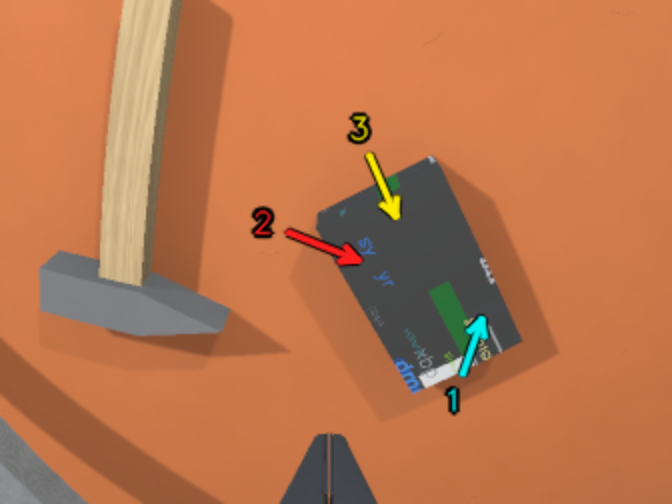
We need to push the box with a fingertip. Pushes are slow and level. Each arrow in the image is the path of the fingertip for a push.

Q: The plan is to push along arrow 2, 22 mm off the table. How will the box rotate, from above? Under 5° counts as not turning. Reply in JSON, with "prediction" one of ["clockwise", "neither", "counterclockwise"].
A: {"prediction": "clockwise"}
